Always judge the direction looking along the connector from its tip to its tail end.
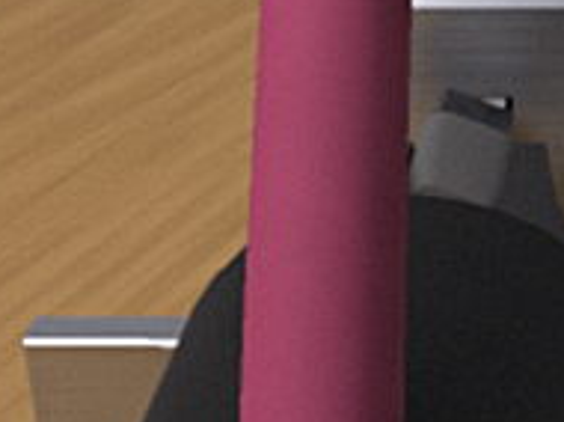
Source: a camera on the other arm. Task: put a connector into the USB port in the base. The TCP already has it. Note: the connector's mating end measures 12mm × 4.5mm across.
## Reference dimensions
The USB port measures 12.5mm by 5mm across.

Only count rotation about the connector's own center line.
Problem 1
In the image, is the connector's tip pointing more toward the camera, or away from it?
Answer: Away
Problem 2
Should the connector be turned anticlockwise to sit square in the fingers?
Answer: No
